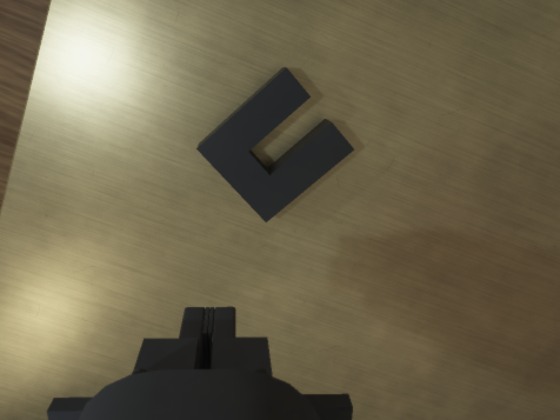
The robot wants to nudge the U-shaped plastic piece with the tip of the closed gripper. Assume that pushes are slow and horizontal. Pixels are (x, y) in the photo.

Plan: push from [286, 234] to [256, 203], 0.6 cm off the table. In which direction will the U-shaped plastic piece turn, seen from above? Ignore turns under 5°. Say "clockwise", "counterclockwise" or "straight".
clockwise
